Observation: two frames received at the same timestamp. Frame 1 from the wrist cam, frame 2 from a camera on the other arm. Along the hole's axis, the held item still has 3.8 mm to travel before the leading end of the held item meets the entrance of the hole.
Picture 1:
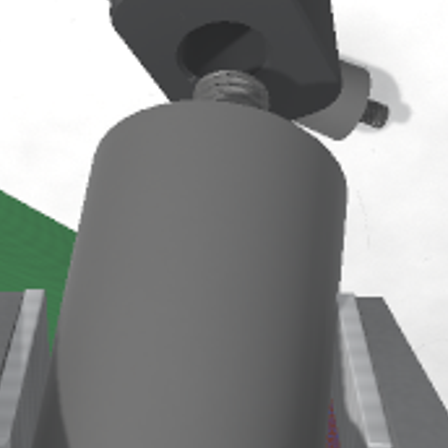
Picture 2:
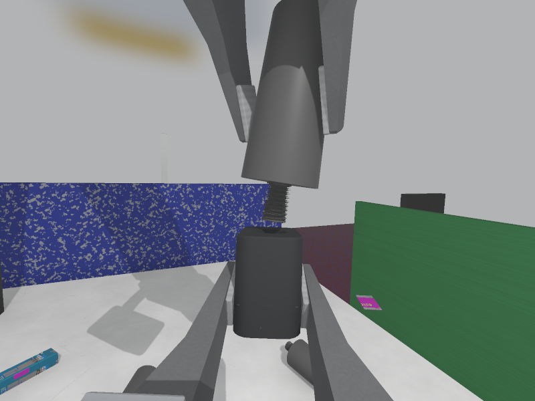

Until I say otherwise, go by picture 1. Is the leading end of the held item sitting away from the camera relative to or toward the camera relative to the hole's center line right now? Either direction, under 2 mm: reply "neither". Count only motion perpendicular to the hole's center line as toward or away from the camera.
away
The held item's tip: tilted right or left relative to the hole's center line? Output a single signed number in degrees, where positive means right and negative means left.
8
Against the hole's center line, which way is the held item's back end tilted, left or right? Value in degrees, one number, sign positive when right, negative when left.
-8
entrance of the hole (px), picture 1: (224, 56)
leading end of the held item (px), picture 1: (231, 95)
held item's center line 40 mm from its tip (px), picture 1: (187, 391)
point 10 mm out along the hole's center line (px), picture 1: (225, 114)
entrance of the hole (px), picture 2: (271, 231)
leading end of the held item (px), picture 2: (273, 220)
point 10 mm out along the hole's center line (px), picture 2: (272, 204)
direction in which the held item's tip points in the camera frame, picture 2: [-0.15, 0.99, 0.04]
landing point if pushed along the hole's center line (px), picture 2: (273, 230)
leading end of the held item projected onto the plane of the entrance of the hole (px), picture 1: (231, 73)
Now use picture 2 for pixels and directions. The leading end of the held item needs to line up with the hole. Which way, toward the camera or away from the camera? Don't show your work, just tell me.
toward
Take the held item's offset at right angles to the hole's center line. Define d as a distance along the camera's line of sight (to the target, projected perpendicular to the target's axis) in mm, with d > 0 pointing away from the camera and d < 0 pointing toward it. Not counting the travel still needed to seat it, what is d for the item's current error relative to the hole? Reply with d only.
3.3
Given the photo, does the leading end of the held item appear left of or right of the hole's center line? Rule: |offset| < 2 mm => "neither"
neither
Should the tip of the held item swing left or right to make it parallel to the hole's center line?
right
